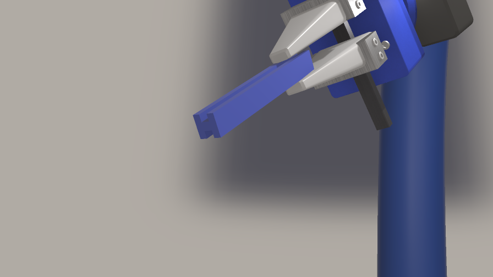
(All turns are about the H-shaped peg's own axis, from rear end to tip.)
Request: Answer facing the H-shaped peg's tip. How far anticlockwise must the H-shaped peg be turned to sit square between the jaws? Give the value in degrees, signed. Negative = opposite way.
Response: 10
